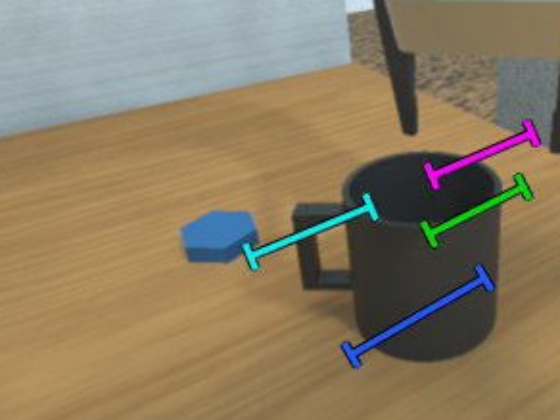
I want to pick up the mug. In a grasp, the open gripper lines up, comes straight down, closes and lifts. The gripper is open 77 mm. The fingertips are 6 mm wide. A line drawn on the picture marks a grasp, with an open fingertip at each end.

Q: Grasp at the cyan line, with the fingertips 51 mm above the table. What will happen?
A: A finger catches its edge, and pushes it aside.
